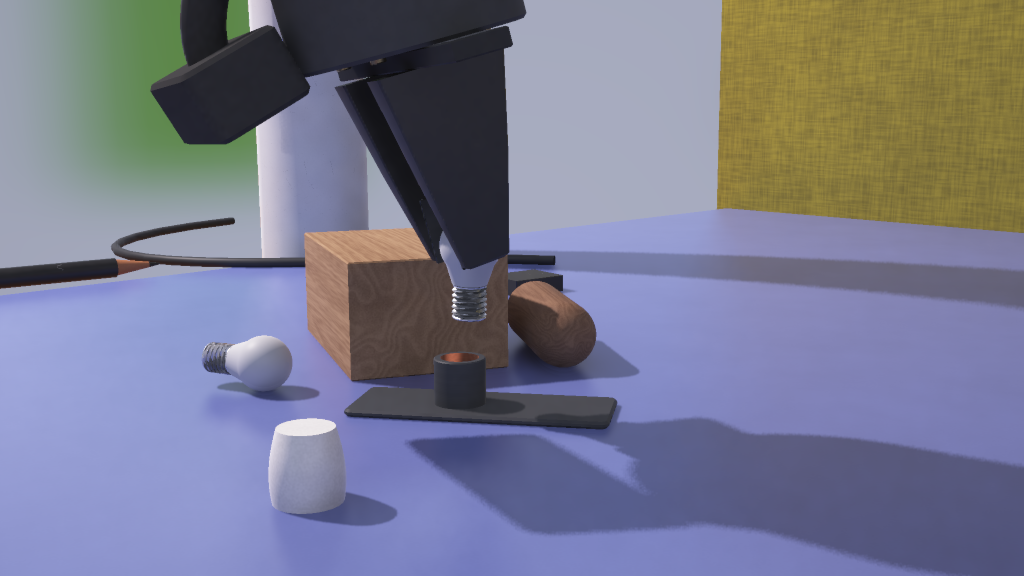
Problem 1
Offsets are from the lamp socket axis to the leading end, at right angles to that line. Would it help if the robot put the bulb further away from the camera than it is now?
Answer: Yes
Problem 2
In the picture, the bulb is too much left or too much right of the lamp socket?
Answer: Too much right
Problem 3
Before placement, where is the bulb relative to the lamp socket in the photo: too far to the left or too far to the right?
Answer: It's too far to the right.
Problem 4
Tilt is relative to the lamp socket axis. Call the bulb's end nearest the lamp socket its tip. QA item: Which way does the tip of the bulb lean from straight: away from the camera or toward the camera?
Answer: The tip leans 4.2° away from the camera.
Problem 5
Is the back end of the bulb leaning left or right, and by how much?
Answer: Right, 1.9°
